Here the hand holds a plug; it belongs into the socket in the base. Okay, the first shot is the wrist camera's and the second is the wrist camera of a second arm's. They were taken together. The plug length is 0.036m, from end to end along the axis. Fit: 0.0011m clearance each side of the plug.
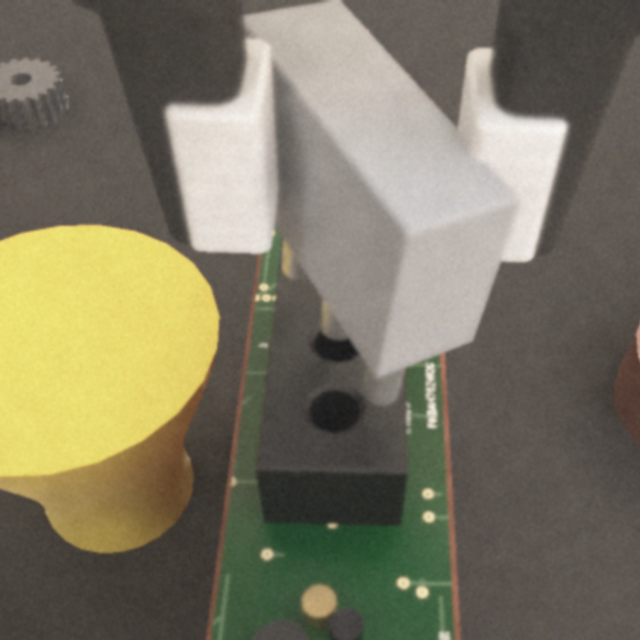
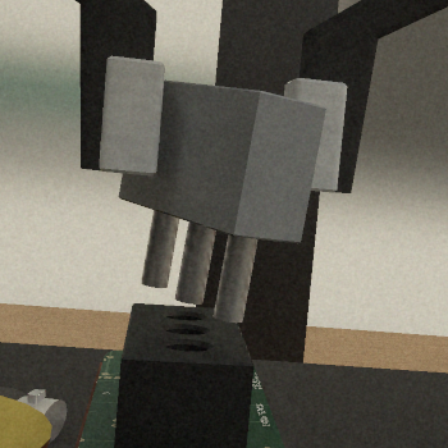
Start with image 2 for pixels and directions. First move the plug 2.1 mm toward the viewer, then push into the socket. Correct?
Not yet. That move goes the wrong way. Swing the plug's back end 5 degrees to the left, pivoting on its bottom. Twist it 30 degrees clockwise, as seen from its back end. Shift the plug 2.1 mm away from the viewer. Then slide it straight in.
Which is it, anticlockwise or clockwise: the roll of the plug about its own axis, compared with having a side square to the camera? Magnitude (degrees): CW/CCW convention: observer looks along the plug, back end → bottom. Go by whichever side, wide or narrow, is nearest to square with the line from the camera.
anticlockwise, 33 degrees
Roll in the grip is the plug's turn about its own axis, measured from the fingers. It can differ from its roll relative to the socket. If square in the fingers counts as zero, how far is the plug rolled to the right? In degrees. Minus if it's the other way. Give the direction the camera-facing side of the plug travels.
30
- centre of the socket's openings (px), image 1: [338, 339]
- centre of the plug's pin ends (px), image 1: [337, 326]
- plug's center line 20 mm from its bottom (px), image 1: [352, 217]
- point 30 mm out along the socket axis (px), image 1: [337, 172]
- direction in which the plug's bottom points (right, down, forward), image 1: [-0.13, 0.60, 0.79]
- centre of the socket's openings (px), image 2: [185, 329]
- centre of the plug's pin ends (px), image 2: [188, 301]
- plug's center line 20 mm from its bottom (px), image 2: [209, 185]
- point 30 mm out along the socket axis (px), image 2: [200, 156]
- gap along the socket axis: 5.3 mm
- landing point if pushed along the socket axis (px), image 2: [186, 331]
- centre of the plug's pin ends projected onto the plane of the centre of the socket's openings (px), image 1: [337, 350]
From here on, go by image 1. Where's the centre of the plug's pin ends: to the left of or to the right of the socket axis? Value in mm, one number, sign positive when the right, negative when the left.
0.0
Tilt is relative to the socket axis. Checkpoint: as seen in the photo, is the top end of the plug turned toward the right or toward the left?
right
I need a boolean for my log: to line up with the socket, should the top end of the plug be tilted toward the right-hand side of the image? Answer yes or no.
no
